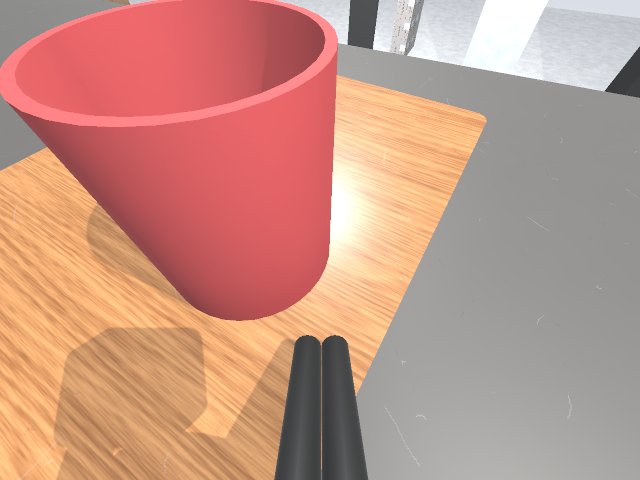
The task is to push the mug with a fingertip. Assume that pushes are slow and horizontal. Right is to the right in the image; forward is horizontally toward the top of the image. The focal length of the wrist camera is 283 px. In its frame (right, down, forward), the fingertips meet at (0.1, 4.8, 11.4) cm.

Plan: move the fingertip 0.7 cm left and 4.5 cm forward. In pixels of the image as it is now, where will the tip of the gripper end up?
(307, 262)

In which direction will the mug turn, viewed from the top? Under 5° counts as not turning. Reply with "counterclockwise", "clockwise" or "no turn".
counterclockwise
